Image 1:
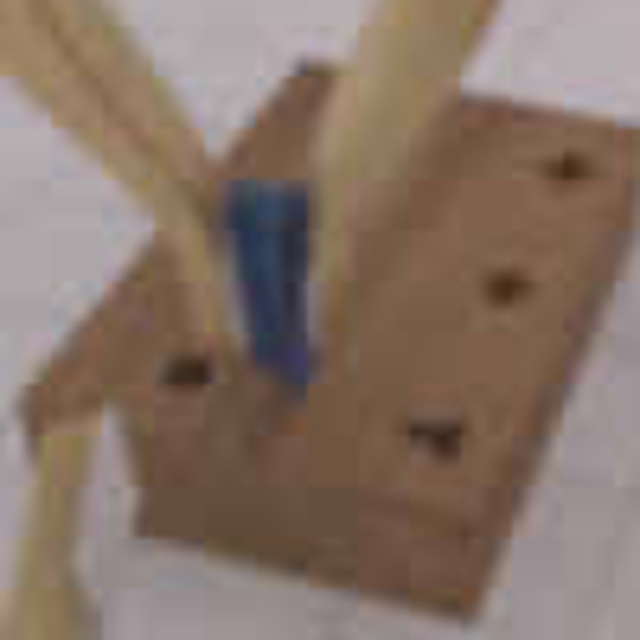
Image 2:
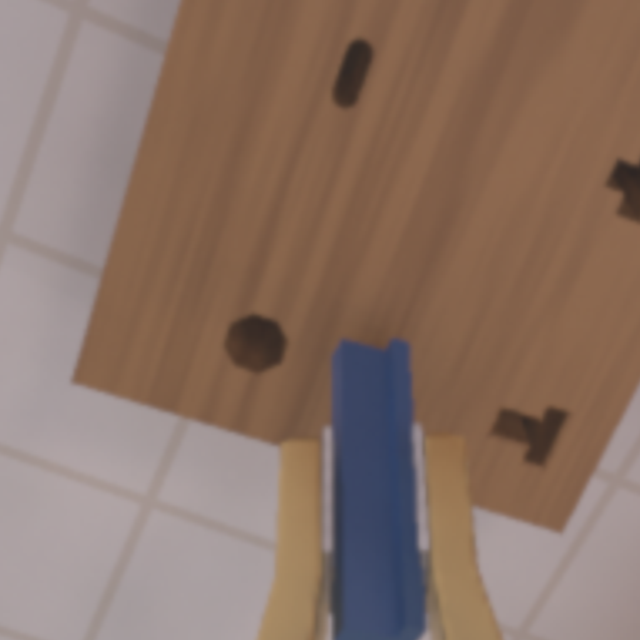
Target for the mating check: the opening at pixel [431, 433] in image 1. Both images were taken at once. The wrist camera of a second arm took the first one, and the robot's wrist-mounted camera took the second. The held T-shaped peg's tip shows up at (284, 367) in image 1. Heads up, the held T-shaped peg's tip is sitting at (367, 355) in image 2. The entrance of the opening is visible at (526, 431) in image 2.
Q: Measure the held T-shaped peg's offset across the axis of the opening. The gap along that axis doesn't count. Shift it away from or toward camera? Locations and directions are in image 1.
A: Toward
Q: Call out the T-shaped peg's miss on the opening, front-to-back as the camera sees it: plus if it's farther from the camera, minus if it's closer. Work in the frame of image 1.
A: +12 mm
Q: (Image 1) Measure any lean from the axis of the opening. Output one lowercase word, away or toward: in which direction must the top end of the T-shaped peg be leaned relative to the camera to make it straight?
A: away
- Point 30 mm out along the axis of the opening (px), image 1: (434, 244)
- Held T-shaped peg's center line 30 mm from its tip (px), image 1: (266, 239)
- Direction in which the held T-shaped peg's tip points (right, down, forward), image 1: [-0.06, 0.48, 0.88]
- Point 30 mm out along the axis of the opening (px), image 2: (568, 574)
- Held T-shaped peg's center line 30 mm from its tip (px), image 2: (372, 570)
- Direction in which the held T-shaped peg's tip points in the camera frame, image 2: [-0.04, -0.73, 0.68]
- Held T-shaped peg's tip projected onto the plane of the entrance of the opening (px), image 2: (366, 349)
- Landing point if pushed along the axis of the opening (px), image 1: (285, 377)
